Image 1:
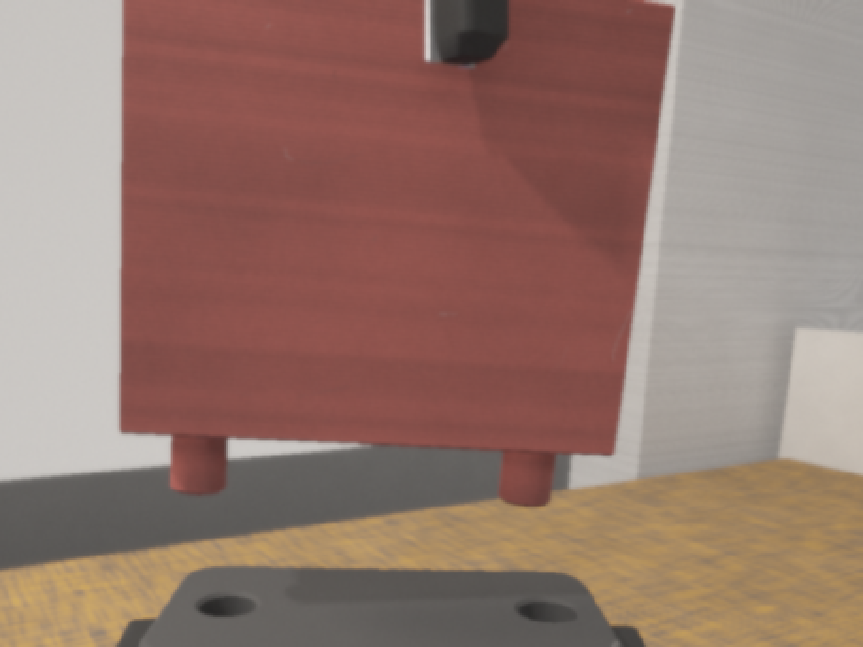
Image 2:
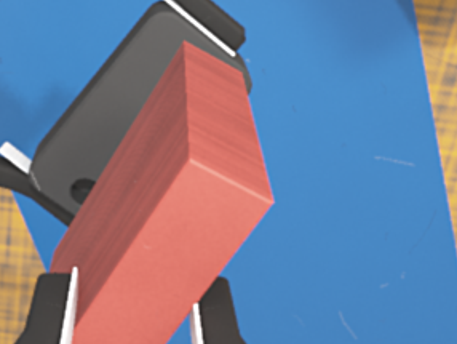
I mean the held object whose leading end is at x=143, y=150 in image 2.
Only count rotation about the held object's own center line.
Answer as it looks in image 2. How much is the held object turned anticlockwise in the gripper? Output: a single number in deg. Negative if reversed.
-28
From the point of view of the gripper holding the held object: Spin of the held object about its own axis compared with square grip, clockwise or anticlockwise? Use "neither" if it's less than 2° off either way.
Clockwise
